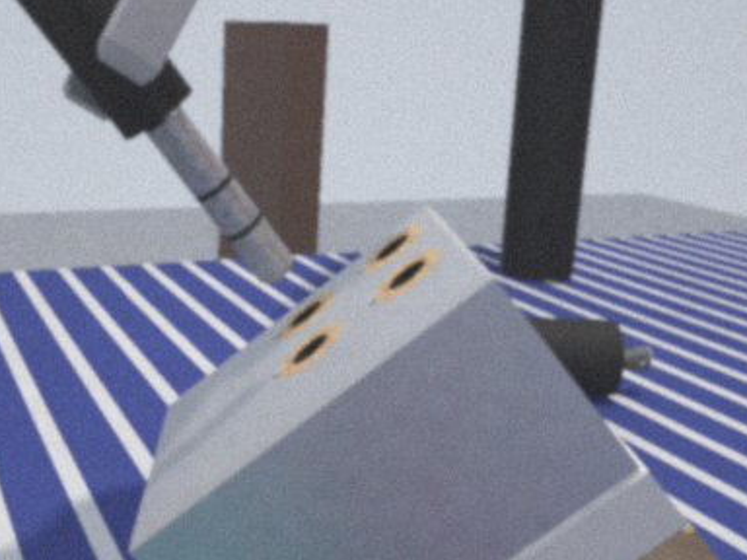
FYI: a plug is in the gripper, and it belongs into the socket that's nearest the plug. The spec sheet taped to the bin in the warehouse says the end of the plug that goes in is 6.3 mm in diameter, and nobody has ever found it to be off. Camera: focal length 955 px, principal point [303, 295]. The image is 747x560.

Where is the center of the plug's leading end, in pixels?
[279, 273]
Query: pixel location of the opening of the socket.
[309, 349]
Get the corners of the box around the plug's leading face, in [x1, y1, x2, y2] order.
[267, 264, 291, 283]
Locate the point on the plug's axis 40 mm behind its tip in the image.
[114, 55]
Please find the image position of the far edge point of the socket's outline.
[306, 344]
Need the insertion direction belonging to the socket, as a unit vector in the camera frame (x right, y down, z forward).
[0.62, 0.75, 0.22]
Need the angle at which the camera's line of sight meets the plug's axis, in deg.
70°
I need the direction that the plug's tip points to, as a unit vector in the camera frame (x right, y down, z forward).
[0.56, 0.74, 0.37]
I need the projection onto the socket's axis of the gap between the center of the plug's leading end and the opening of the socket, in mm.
11.8 mm
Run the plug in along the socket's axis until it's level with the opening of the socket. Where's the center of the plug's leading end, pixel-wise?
[326, 330]
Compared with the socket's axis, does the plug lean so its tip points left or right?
Left
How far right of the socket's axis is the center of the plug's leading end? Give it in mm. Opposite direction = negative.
+3.9
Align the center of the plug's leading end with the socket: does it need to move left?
Yes
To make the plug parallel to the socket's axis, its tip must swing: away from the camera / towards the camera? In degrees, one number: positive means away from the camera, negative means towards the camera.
-9
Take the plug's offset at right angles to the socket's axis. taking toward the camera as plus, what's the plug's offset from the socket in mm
-2.0 mm
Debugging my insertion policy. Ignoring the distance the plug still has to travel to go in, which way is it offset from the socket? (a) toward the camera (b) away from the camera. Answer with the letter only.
b
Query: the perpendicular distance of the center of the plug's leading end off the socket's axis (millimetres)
4.4 mm
